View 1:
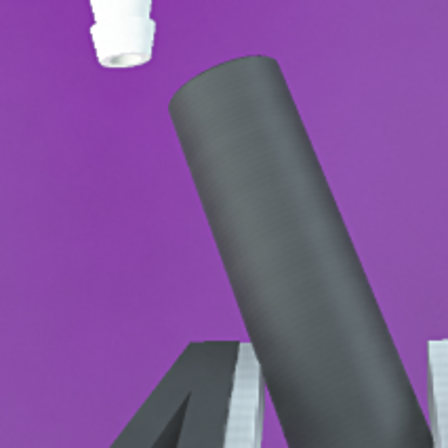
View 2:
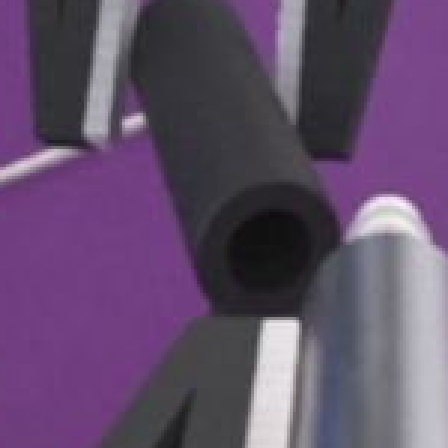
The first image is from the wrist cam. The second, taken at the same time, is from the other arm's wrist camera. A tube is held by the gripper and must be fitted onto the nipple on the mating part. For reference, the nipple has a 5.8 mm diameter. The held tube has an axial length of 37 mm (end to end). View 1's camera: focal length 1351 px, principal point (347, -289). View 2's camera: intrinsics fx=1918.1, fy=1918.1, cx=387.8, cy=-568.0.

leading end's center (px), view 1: (223, 84)
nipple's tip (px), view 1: (125, 59)
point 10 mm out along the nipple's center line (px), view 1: (131, 172)
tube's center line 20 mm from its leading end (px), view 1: (304, 297)
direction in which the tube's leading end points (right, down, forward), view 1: [-0.39, -0.75, 0.54]
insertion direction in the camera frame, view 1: [-0.14, -0.86, 0.49]
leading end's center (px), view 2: (269, 251)
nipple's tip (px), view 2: (388, 229)
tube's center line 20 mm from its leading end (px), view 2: (219, 127)
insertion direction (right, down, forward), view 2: [0.00, 0.00, -1.00]
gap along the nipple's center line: 2.8 mm
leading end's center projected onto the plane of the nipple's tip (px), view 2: (267, 268)
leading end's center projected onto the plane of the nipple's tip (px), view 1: (220, 55)

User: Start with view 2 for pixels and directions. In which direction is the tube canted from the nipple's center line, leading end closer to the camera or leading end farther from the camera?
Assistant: farther

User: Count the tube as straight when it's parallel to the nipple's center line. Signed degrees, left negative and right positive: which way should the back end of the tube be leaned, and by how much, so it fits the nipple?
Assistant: +15.7°

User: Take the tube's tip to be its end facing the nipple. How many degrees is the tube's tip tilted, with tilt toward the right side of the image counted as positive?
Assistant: 15.7°

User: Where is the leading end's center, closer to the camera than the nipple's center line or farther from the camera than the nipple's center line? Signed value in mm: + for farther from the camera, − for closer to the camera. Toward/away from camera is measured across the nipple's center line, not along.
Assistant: +3.3
